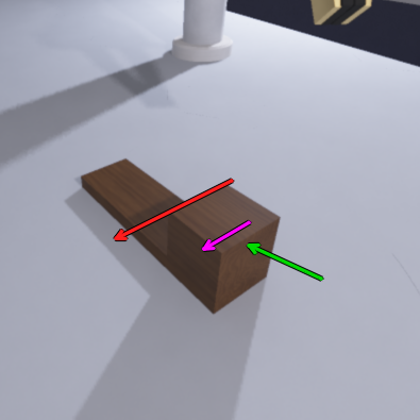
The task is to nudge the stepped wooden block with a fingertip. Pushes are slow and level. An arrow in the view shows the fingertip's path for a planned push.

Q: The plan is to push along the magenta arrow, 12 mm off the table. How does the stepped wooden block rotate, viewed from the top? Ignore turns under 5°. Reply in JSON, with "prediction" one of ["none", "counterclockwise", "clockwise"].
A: {"prediction": "clockwise"}
